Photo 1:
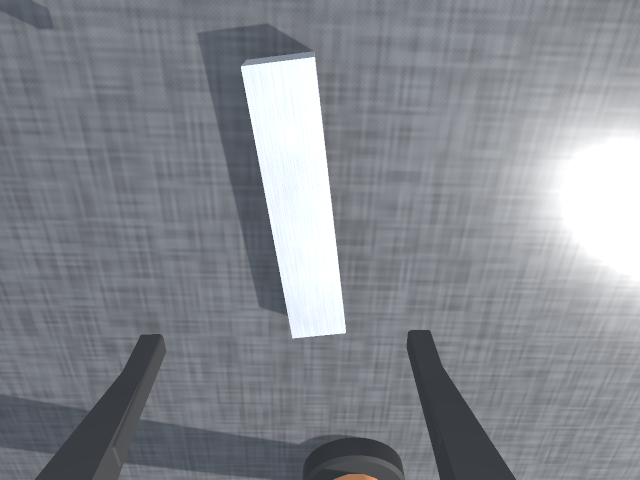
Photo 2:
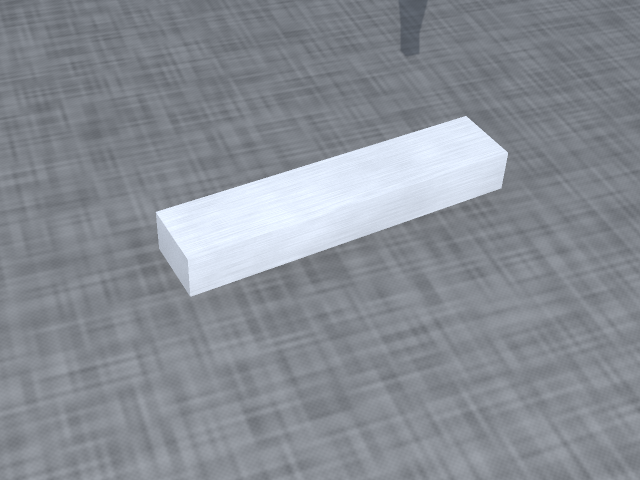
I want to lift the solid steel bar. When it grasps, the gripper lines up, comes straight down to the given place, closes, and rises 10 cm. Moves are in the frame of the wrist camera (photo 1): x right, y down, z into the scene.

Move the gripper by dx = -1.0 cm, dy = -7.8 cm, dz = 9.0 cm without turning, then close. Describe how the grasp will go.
The fingers miss it, and close on air.

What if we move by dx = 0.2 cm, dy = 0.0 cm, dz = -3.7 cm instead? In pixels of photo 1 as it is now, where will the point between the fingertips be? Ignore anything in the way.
(282, 375)

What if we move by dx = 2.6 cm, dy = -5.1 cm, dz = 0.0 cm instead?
(367, 183)

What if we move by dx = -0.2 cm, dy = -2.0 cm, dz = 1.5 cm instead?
(282, 274)

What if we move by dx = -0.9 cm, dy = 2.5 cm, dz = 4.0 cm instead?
(271, 381)
